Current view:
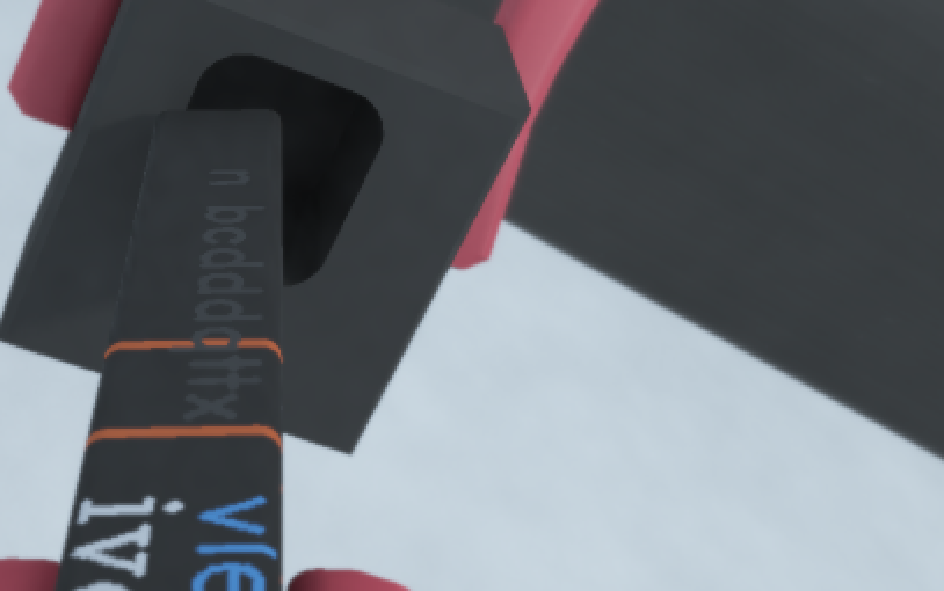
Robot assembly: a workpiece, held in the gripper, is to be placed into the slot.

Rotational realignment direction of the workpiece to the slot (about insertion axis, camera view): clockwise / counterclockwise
clockwise
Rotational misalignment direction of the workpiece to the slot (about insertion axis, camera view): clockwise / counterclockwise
counterclockwise
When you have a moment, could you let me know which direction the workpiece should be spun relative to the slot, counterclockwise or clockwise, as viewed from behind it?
Clockwise
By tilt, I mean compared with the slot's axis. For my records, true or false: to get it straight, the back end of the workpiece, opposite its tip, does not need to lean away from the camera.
False
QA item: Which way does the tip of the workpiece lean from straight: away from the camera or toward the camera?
The tip leans 4° away from the camera.
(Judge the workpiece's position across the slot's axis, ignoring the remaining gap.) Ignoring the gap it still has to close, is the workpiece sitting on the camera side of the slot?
No
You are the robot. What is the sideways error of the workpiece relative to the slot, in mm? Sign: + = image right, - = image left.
-4.1 mm
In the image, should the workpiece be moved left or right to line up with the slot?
Right
